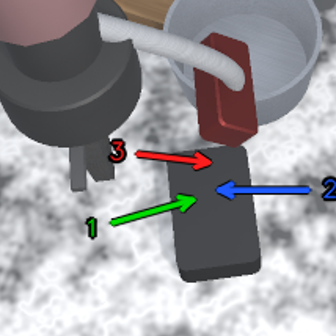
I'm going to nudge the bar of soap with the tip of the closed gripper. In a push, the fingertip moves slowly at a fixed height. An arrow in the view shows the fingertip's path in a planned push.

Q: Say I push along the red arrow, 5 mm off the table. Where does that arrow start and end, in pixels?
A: From [138, 154] to [208, 162]

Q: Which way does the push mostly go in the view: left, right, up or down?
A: right

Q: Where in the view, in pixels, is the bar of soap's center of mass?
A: [213, 212]

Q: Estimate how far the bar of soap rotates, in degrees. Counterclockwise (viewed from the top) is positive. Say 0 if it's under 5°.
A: -29
